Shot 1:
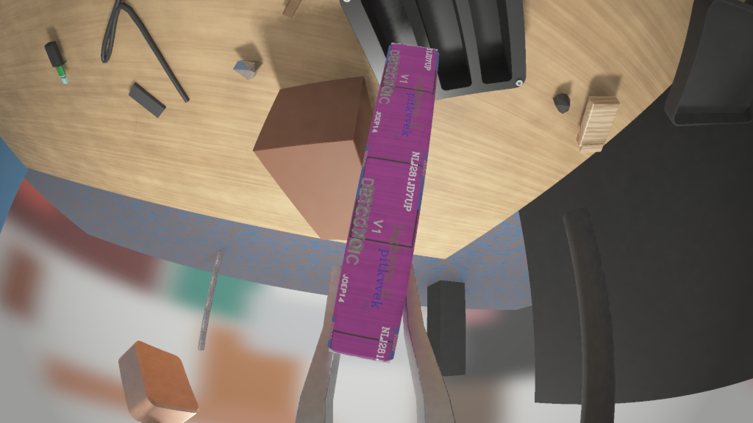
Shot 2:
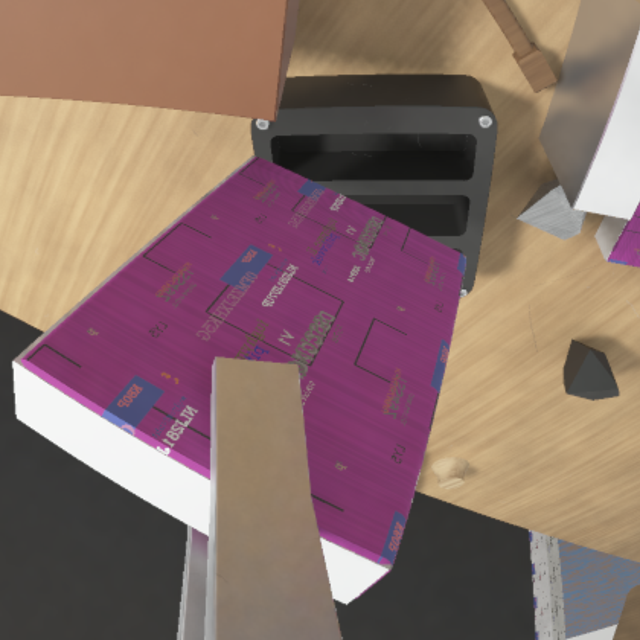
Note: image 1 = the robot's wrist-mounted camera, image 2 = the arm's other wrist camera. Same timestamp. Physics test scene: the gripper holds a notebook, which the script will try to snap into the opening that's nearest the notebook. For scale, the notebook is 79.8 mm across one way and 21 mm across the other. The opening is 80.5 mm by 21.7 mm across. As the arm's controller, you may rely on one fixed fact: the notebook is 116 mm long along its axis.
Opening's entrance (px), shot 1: (400, 48)
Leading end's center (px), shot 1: (408, 97)
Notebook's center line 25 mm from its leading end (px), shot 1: (401, 138)
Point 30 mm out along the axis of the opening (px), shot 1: (400, 73)
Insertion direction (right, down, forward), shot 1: [0.06, -0.87, 0.48]
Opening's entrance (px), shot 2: (374, 157)
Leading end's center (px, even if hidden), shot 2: (350, 227)
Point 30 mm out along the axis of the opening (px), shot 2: (376, 203)
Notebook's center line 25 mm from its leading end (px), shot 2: (329, 263)
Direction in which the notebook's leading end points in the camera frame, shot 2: [0.40, -0.49, 0.78]
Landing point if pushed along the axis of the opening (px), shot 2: (351, 161)
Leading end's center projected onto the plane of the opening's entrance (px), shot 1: (407, 59)

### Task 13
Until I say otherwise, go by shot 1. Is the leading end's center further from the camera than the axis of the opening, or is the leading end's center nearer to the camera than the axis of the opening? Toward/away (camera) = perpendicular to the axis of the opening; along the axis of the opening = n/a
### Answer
Further

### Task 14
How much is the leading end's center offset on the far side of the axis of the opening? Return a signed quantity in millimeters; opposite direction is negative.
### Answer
8

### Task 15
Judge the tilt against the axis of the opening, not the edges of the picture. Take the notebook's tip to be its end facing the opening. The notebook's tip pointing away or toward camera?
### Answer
toward

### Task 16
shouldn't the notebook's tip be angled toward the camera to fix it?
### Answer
no

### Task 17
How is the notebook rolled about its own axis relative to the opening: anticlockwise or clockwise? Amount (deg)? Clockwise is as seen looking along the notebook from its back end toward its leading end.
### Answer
21° clockwise

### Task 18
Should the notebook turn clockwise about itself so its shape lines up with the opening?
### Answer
No

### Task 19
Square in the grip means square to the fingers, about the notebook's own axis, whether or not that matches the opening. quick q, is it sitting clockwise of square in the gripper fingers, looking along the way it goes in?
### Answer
no

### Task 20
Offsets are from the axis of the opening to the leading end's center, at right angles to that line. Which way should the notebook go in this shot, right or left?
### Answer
It should go left.

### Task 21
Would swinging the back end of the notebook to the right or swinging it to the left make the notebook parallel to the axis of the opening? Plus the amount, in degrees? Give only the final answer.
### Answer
8° right

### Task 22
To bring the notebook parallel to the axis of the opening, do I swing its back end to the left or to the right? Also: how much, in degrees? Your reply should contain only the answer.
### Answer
8° right
